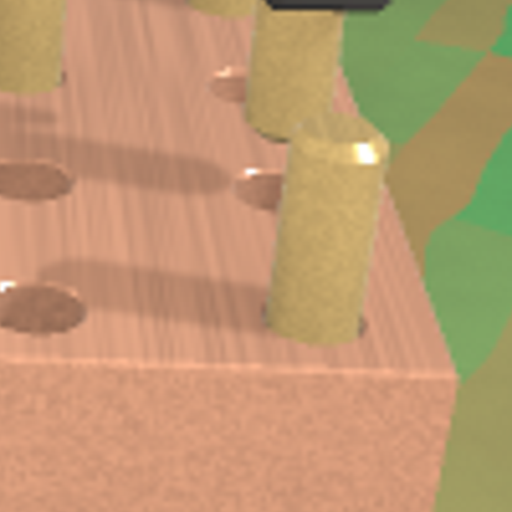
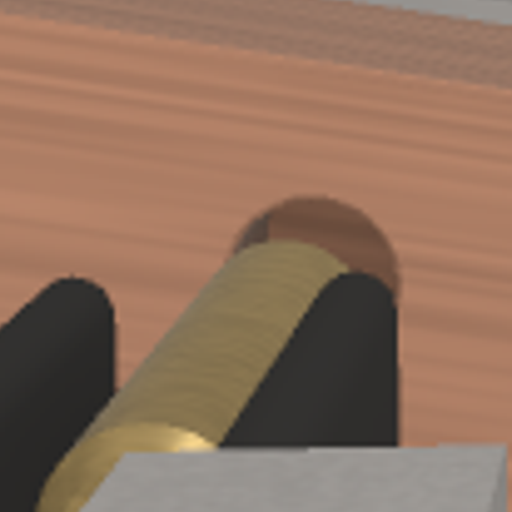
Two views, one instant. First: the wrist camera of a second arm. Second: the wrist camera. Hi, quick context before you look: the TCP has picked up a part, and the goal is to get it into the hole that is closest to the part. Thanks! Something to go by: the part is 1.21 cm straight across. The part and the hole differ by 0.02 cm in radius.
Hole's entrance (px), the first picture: (277, 190)
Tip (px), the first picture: (285, 130)
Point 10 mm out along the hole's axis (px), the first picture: (285, 126)
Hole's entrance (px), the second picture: (311, 285)
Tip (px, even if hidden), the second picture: (289, 319)
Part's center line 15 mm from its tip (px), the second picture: (246, 385)
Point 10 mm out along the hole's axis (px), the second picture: (287, 321)
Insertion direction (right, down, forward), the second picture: [0.01, -0.07, 1.00]
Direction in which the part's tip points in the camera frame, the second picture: [0.01, -0.08, 1.00]
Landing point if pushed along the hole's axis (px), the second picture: (311, 284)
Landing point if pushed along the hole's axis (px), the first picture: (277, 190)
